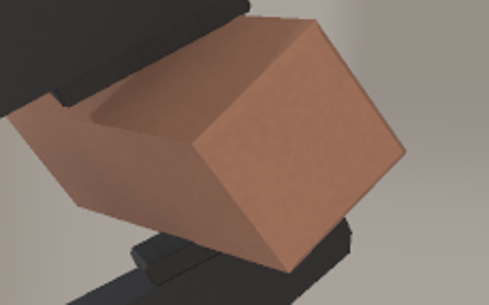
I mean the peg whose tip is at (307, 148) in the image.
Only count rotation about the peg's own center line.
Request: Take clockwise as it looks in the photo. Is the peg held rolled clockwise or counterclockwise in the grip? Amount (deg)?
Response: Counterclockwise, 11°
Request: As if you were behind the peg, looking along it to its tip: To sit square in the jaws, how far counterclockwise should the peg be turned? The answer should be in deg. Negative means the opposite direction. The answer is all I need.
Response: 11
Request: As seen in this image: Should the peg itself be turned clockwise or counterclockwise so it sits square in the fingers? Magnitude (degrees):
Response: Clockwise, 11°
